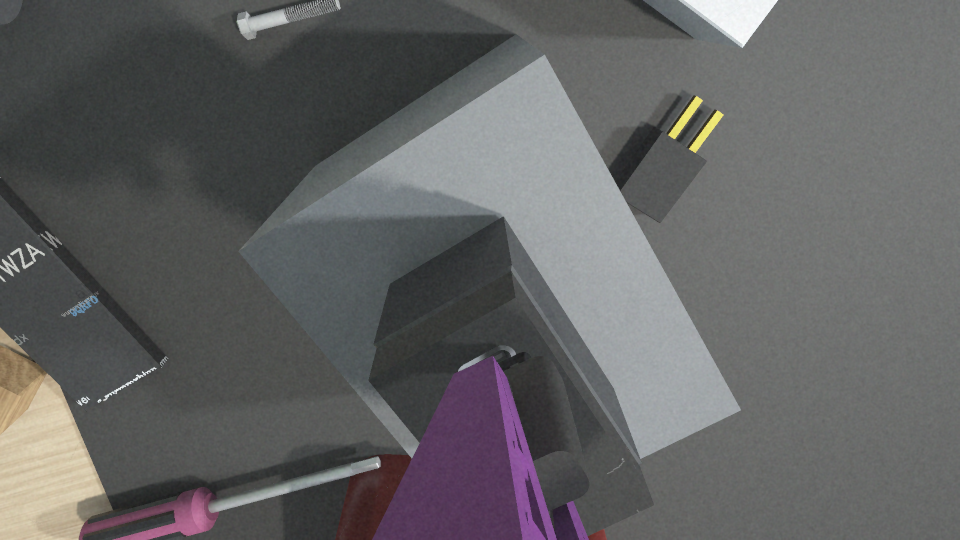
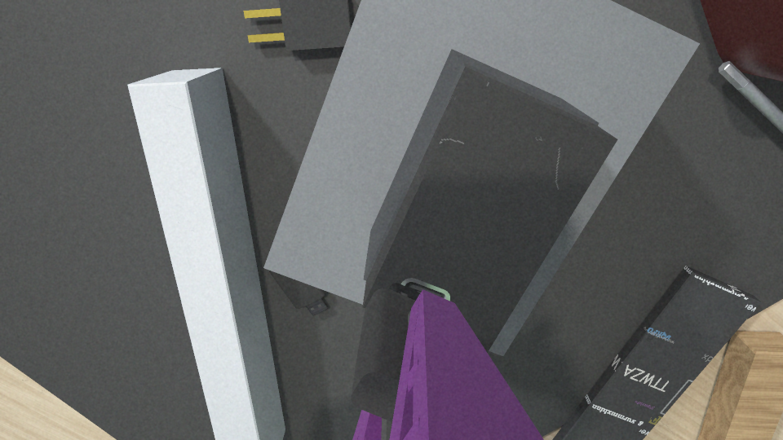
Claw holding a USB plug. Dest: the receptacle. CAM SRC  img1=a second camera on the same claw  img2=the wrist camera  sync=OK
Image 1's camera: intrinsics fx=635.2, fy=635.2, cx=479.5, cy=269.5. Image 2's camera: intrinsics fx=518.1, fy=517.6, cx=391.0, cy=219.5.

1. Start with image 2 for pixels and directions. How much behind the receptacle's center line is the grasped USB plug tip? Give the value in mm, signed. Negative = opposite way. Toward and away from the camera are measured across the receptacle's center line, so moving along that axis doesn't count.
-1.6
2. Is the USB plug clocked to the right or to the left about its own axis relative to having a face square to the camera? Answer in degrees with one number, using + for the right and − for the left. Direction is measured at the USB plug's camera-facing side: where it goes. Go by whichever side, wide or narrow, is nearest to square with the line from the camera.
26
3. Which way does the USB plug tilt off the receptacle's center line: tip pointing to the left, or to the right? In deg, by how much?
Right, 1°
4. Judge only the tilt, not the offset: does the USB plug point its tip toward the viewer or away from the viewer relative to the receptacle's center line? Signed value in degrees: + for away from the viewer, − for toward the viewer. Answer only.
-1
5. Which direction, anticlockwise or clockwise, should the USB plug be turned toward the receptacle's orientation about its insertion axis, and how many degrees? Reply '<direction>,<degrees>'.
anticlockwise,3
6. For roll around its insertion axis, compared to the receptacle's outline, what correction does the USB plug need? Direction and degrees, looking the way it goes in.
Counterclockwise 3°
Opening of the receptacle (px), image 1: (486, 365)
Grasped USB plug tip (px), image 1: (506, 366)
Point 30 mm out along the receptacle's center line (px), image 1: (494, 506)
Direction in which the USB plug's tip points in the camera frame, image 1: [-0.02, -0.36, 0.93]
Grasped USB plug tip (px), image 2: (410, 294)
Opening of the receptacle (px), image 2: (425, 293)
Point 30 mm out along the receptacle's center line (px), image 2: (433, 407)
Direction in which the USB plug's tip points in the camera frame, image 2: [0.05, -0.41, 0.91]
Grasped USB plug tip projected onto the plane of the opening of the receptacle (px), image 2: (410, 286)
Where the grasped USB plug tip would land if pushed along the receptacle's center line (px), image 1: (505, 357)
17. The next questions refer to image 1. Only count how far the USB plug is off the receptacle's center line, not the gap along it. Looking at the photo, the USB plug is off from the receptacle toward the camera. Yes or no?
Yes
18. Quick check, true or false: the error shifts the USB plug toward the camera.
True
